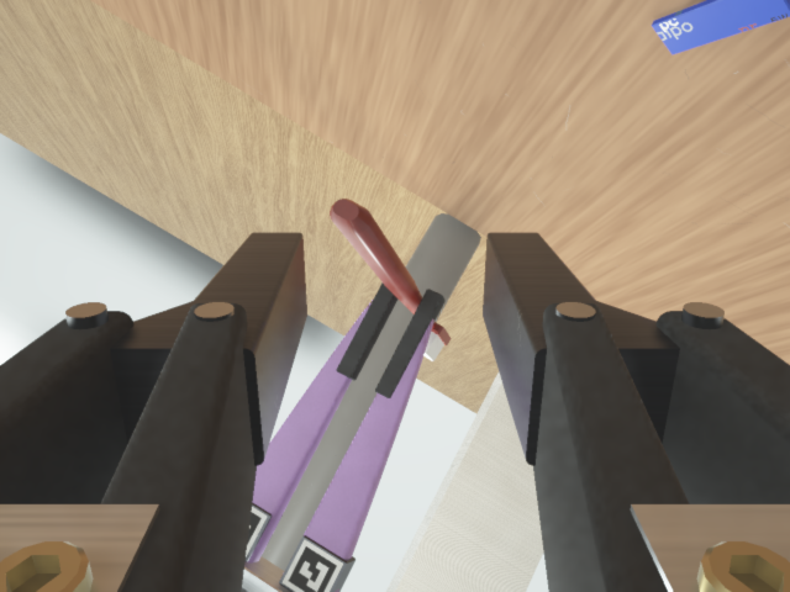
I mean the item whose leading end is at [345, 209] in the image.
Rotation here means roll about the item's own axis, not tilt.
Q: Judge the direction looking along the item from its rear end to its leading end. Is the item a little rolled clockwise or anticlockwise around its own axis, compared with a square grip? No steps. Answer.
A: anticlockwise
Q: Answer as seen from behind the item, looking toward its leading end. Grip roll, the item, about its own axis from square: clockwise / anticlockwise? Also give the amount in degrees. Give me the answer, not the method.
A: anticlockwise, 6°
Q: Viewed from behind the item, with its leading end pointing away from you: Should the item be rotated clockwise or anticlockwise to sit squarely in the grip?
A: clockwise
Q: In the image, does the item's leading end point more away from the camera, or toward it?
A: toward
